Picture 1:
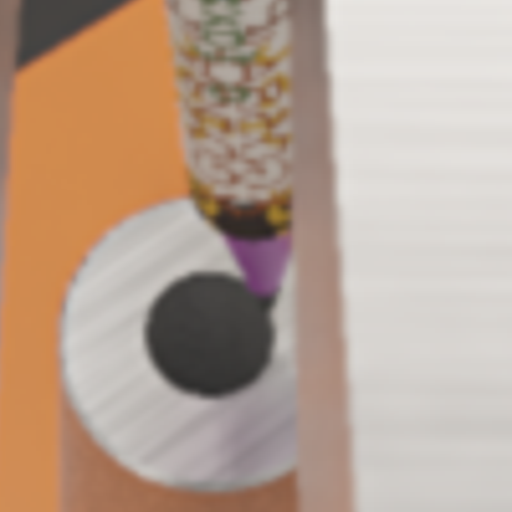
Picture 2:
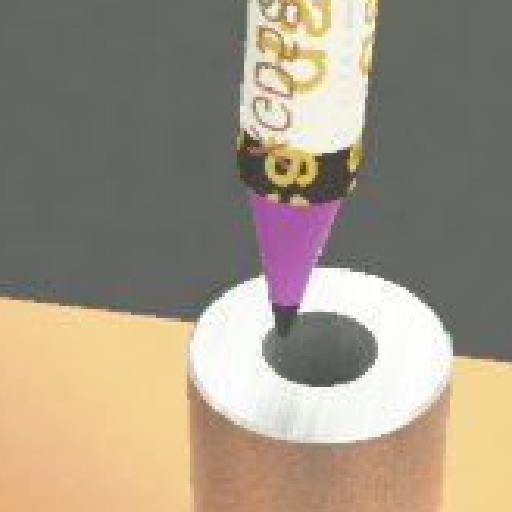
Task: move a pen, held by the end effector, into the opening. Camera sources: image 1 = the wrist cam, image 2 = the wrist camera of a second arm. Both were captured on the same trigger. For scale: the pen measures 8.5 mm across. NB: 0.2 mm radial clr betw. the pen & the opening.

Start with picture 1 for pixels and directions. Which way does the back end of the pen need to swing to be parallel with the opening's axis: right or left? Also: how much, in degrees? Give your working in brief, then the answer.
Bottom at [268, 307]
20 mm back along its center line: [249, 125]
If it were straight, that would be at [281, 123]
The difference has a component of 32.2 px left
At about 16.06 px/mm, that's 32.2 / 16.06 = 2.0 mm
Its back end leans asin(2.0 / 20) = 6° that way, so its bottom points right
Answer: 6 deg right
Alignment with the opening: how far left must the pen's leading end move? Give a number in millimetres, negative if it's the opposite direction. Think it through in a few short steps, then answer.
Bottom at [268, 307], opening at [209, 333]
Gap along the axis ≈ 3.4 mm
Pushed straight in, it lands at [266, 336]
Its miss has a component of 56.5 px right
Scale that way ≈ 14.91 px/mm
Offset = 56.5 / 14.91 = 3.8 mm
Answer: 3.8
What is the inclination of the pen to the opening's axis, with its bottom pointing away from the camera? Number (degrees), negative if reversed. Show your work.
If it were straight, the pen would be seen about 31° from end-on
It's seen about 31° from end-on
Its back end leans 31 - 31 = 0°
Answer: 0
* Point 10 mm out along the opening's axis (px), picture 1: [214, 246]
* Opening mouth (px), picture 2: [320, 348]
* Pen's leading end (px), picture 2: [282, 335]
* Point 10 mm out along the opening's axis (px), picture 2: [322, 245]
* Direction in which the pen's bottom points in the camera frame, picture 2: [-0.12, 0.77, 0.63]
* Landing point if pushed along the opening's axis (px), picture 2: [282, 369]
